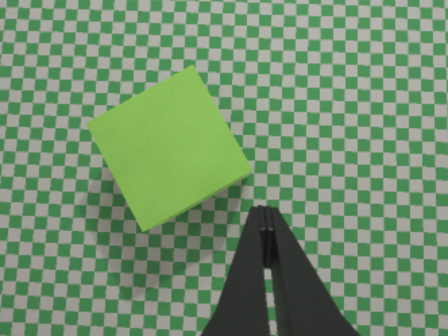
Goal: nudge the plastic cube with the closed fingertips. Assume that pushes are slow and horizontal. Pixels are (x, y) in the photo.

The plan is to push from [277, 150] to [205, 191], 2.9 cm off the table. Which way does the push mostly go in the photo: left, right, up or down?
left

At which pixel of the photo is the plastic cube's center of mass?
[177, 152]

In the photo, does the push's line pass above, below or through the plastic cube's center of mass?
Below it

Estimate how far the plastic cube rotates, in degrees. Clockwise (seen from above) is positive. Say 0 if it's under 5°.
39
